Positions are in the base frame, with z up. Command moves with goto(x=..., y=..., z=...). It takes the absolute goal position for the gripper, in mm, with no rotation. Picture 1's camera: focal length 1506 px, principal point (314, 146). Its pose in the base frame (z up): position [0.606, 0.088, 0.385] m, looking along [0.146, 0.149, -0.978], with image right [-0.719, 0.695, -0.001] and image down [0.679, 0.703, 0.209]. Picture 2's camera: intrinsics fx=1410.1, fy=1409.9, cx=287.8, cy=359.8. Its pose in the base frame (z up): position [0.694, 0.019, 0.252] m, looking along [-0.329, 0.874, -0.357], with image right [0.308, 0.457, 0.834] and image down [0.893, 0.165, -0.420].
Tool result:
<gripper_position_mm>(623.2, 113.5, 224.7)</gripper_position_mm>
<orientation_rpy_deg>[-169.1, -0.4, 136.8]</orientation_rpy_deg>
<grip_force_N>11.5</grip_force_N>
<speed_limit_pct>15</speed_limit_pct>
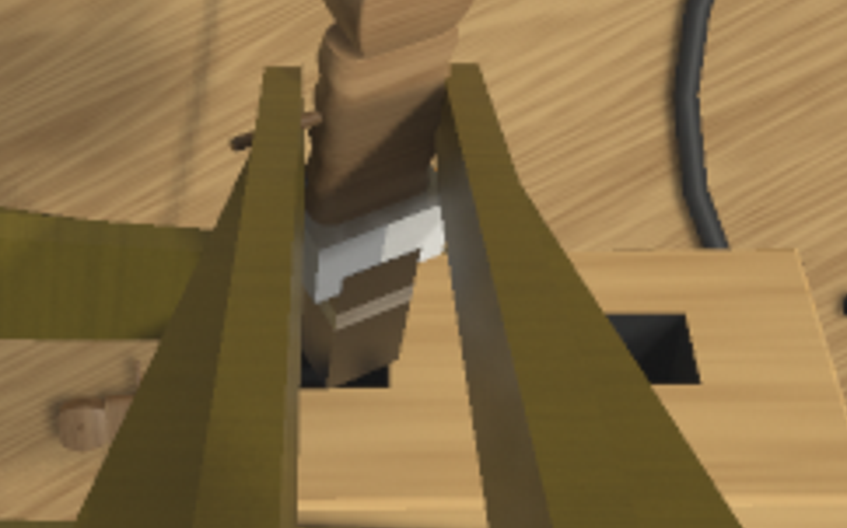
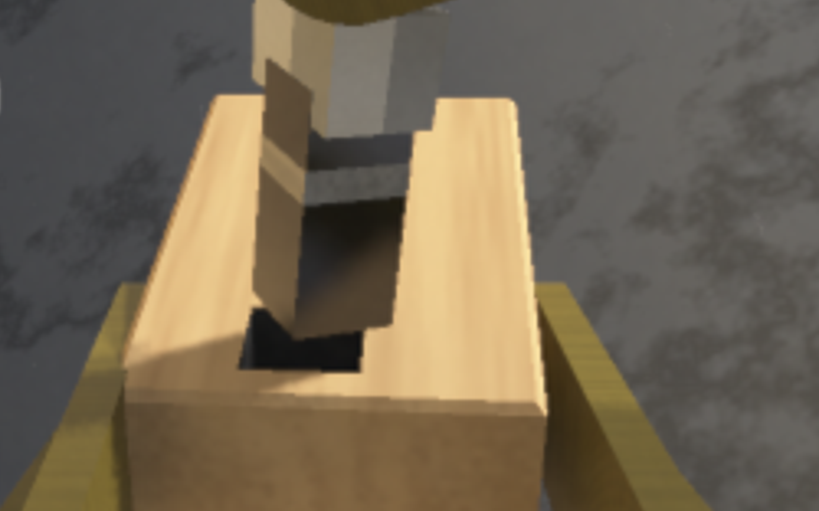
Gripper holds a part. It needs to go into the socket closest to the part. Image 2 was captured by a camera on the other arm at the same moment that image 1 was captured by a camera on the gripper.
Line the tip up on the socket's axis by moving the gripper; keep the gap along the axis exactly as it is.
goto(x=622.5, y=113.0, z=223.3)
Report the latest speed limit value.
15%
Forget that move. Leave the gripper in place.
goto(x=623.2, y=113.5, z=224.7)
